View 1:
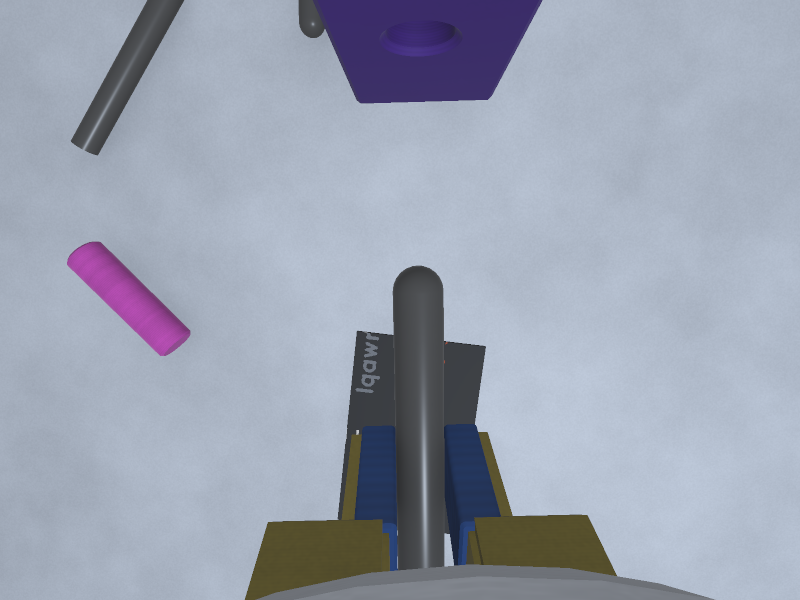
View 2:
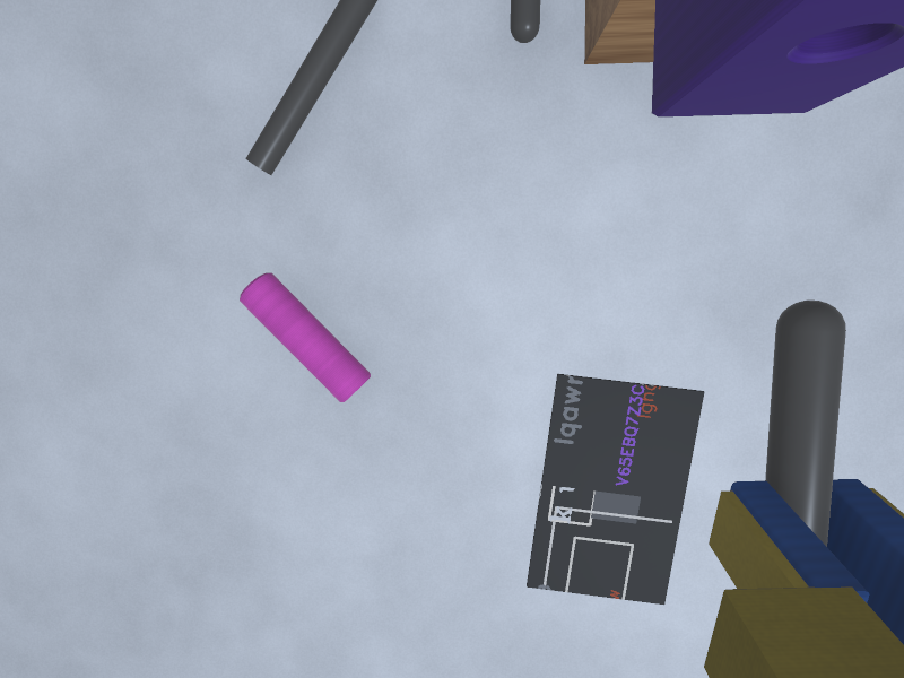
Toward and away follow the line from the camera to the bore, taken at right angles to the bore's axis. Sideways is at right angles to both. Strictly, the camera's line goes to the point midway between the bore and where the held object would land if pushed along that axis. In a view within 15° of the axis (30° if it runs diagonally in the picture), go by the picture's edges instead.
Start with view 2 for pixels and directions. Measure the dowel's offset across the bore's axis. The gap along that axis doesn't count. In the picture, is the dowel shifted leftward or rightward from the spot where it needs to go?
It's shifted leftward.

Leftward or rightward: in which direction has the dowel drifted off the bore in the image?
Leftward
